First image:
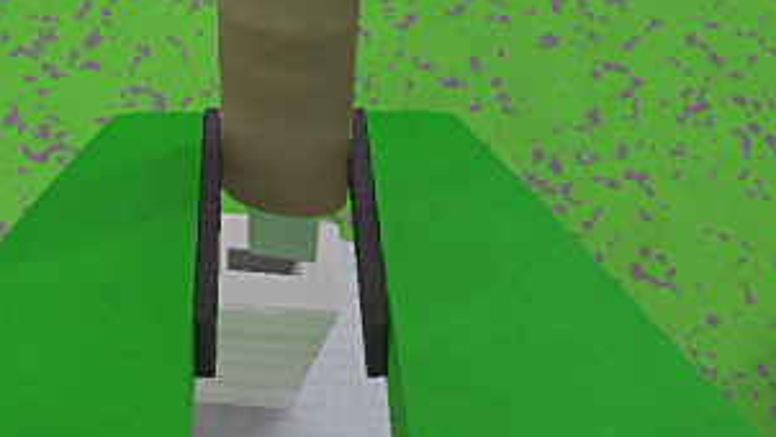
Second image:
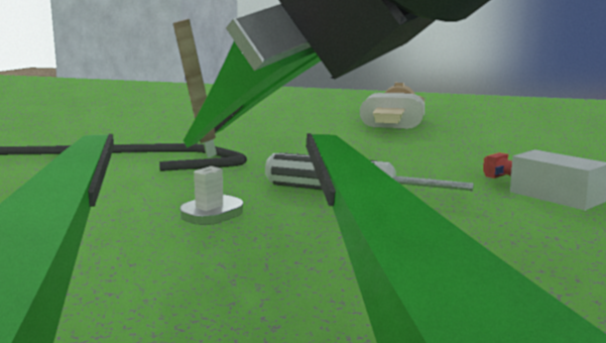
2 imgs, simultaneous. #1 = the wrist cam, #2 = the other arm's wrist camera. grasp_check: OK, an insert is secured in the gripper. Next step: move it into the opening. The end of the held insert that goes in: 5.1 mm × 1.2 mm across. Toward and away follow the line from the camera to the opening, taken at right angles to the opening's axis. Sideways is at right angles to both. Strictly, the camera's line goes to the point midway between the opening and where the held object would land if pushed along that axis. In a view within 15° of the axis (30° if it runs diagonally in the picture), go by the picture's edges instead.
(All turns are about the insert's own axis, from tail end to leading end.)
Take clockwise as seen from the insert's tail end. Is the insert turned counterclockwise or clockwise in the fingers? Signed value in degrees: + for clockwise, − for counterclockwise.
+11
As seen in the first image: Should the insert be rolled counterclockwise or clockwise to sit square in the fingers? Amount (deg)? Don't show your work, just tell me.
Counterclockwise, 11 deg
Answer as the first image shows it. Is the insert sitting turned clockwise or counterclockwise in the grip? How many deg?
Clockwise, 11 deg
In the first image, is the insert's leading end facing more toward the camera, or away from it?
Away
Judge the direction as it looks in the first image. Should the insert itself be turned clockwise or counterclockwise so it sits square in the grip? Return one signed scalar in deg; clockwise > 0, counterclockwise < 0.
-11
